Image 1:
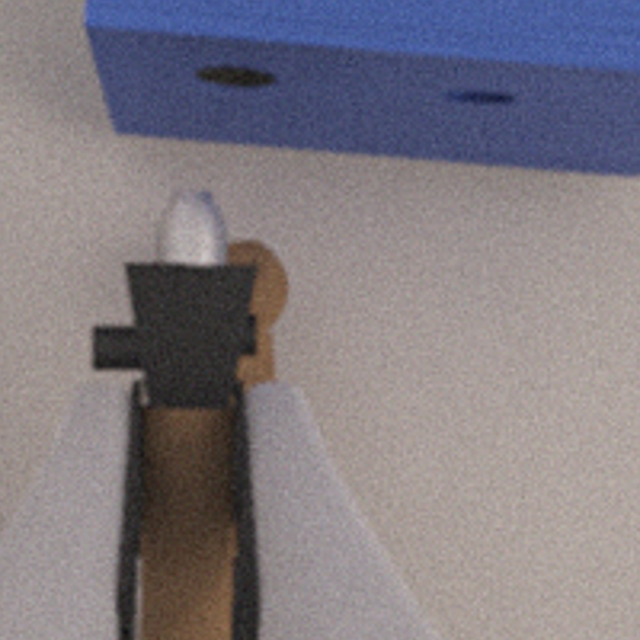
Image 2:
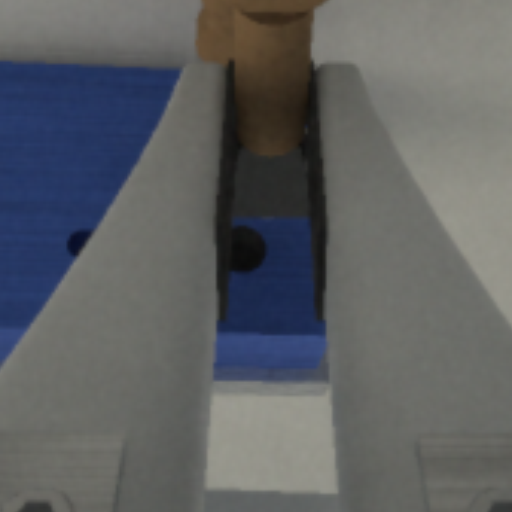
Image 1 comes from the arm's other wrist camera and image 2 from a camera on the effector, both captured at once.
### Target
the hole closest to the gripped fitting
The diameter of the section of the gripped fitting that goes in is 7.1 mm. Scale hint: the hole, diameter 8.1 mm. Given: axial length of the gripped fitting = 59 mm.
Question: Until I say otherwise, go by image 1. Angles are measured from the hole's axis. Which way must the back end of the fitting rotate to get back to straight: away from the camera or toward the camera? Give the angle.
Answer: Toward the camera, 6°

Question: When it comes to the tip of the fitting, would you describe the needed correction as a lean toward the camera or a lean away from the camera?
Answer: Away

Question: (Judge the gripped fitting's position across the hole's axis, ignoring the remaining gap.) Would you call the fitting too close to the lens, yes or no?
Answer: No

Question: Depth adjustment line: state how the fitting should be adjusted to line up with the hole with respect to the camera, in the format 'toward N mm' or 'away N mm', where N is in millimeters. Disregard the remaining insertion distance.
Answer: toward 2 mm

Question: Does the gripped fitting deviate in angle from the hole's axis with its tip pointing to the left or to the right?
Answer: left

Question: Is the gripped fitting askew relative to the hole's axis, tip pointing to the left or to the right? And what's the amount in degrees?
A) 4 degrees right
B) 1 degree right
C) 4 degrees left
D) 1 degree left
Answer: C
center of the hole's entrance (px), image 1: (236, 77)
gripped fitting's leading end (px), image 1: (192, 191)
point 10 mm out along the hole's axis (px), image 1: (228, 177)
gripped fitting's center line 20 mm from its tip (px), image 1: (189, 389)
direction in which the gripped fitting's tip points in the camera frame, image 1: [0.02, -0.99, -0.10]
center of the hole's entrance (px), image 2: (241, 249)
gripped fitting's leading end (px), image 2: (268, 209)
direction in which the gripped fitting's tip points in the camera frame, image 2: [-0.02, 0.63, 0.78]
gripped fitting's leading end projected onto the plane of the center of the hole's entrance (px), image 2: (262, 239)
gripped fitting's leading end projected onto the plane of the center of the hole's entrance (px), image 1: (202, 79)
